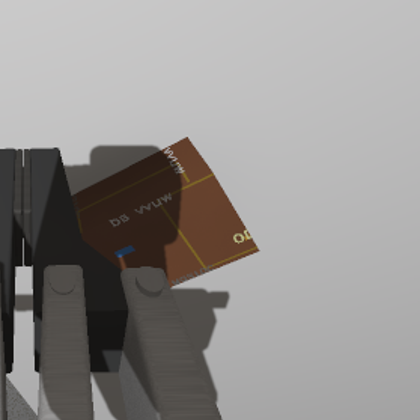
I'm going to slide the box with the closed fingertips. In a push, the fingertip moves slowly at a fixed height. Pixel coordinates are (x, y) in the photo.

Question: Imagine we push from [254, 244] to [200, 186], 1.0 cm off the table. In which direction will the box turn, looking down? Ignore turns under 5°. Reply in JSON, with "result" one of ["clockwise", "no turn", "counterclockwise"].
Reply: {"result": "counterclockwise"}
